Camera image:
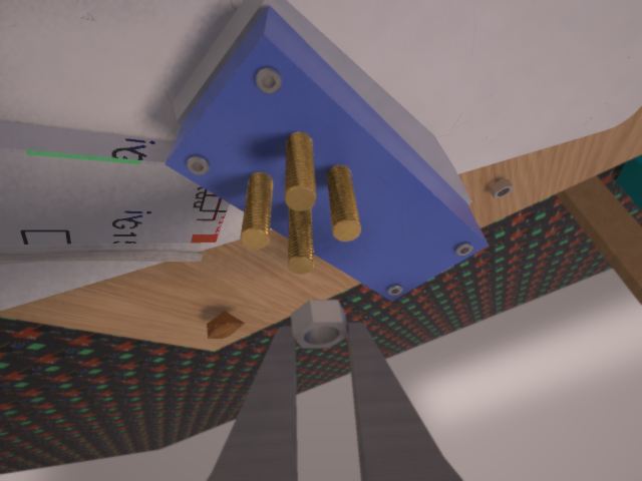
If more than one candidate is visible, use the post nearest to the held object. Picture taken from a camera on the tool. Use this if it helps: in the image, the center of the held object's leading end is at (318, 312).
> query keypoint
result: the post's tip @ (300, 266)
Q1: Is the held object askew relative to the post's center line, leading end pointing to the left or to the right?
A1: left
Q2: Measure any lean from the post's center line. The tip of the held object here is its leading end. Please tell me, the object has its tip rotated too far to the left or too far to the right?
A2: Too far to the left.
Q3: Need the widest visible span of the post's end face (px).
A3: 26 px
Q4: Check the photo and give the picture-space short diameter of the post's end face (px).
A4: 17 px
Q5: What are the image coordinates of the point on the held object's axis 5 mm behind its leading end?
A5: (321, 335)
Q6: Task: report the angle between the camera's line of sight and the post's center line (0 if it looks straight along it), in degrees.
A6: 49.4°
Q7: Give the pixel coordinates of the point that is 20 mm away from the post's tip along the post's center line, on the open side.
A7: (301, 349)
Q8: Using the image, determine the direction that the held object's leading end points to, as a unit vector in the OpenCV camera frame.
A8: [-0.15, -0.73, 0.67]
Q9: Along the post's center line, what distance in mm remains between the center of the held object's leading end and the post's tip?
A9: 12 mm
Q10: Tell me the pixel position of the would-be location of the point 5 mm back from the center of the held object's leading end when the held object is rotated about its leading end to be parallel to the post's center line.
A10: (319, 335)
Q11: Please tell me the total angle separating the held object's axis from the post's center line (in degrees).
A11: 5.8°
